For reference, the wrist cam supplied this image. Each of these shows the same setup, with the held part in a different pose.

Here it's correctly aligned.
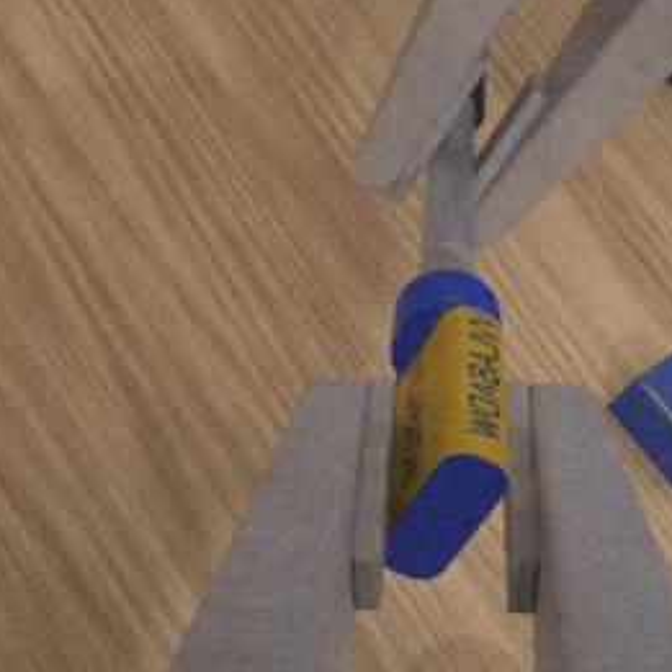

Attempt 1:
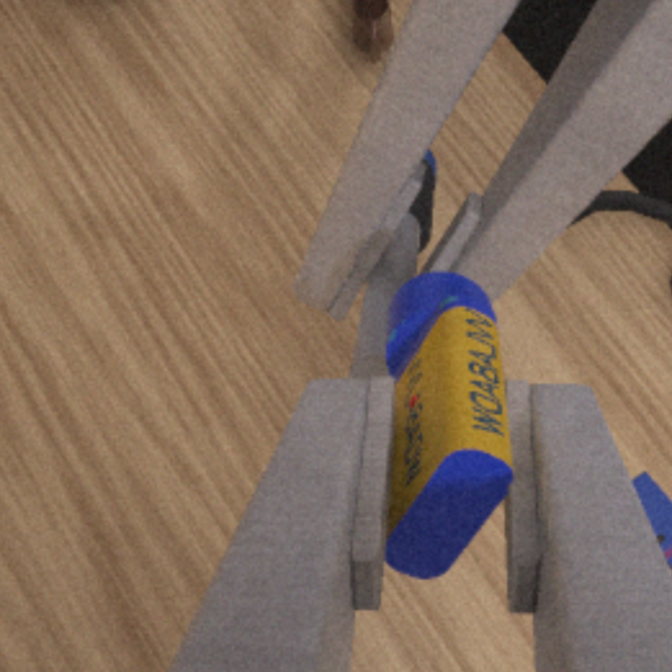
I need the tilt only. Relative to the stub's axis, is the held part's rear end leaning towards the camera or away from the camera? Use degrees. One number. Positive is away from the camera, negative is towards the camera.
5
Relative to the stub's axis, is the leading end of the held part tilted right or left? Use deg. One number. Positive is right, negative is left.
-2
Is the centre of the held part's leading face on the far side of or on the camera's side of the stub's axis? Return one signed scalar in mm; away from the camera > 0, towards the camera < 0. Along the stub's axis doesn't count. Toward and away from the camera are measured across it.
-10
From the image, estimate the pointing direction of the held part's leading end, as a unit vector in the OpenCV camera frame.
[-0.01, -0.61, 0.79]

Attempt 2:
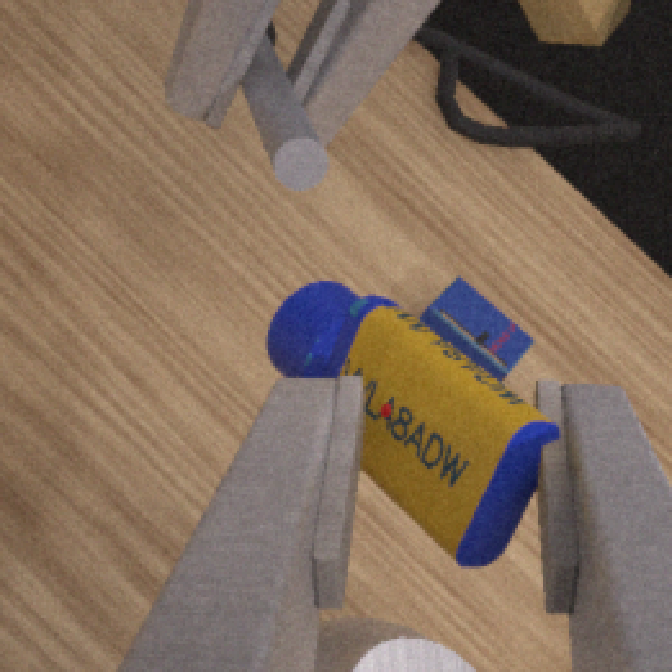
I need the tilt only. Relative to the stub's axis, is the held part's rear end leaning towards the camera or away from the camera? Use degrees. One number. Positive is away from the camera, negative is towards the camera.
6
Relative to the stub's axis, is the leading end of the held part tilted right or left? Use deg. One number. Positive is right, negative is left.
-19
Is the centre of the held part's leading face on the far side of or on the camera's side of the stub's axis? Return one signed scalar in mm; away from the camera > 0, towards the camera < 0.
6
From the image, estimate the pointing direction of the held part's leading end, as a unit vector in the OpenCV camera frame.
[-0.58, -0.51, 0.63]
